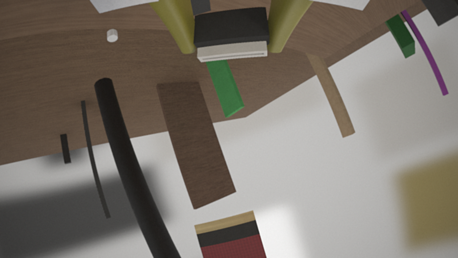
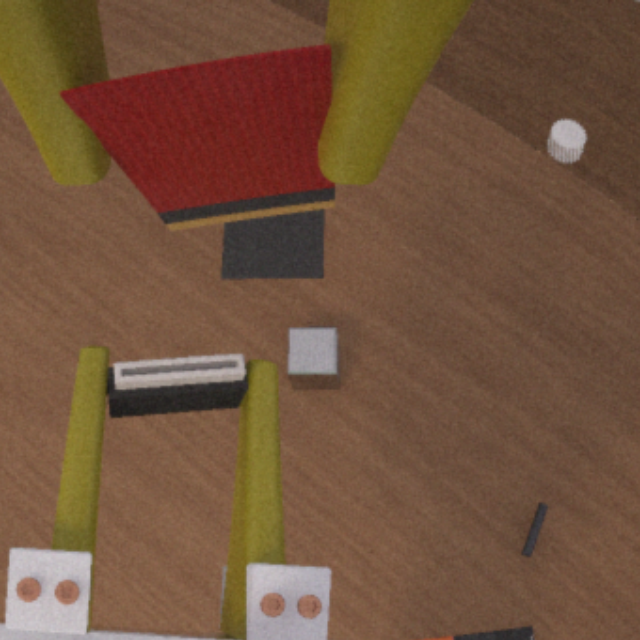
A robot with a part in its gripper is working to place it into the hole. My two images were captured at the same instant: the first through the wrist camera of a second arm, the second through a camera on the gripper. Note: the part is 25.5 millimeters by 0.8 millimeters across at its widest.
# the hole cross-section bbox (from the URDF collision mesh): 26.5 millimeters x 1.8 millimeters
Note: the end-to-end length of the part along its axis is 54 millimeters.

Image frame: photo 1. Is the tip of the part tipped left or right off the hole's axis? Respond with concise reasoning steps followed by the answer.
Tip at (222, 218)
10 mm back along its center line: (229, 241)
If it were straight, that would be at (223, 240)
The difference has a component of 5.9 px right
At about 2.45 px/mm, that's 5.9 / 2.45 = 2.4 mm
Its back end leans asin(2.4 / 10) = 14° that way, so its tip points left
Answer: left

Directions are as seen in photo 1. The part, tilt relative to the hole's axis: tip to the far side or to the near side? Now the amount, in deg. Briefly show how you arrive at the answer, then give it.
If it were straight, the part would be seen about 108° from end-on
It's seen about 91° from end-on
Its back end leans 108 - 91 = 17° to the near side, so its tip points to the far side
Answer: 17 deg to the far side

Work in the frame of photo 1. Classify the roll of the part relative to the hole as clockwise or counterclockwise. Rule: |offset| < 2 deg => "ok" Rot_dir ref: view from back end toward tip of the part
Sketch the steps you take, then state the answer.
Across its tip, its midline runs from (194, 224) to (252, 210)
Matched to the hole, that would run from (195, 224) to (252, 210)
So it's rolled about 0°
Answer: ok

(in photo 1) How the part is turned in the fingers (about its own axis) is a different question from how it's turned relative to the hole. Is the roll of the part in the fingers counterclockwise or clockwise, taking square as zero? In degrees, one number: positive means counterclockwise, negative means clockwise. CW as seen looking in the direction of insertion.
7
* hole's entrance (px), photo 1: (232, 56)
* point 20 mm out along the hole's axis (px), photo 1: (233, 102)
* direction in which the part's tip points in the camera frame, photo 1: [-0.26, -0.90, 0.36]
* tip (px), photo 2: (252, 215)
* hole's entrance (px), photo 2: (180, 367)
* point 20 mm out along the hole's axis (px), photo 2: (188, 333)
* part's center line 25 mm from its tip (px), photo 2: (231, 163)
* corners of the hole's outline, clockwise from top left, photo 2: (121, 368), (237, 359), (238, 366), (122, 375)
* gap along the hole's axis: 66.9 mm
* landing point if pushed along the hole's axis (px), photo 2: (204, 366)
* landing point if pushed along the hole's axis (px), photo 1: (219, 57)
